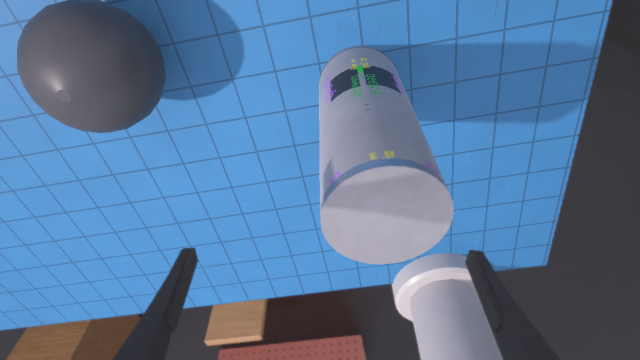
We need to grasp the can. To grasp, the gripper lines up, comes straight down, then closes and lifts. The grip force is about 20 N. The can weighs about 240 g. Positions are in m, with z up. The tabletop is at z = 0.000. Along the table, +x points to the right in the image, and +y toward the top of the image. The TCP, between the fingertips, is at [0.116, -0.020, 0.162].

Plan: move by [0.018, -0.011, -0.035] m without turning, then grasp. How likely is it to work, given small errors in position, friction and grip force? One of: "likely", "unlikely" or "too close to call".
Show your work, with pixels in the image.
Open fingertips: [267, 208] and [479, 210]
Their height above the table: 0.127 m
Way in: clear.
The fingers overlap it by 0.007 m from their tips.
Width at the pads: 0.052 m
Once gripped, the pads press on it head-on.
Weight: about 240 g
Center of mass: [368, 135], 0.000 m horizontally from the middle of where it's gripped
The pads can hold that.
Answer: likely
